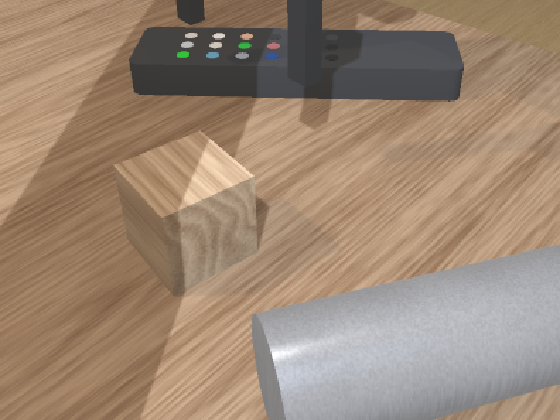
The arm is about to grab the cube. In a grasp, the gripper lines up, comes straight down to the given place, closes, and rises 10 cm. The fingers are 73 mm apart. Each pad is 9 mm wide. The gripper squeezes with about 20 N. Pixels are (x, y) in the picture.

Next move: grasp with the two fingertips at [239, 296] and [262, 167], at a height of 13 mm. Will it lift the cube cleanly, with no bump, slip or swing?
No.
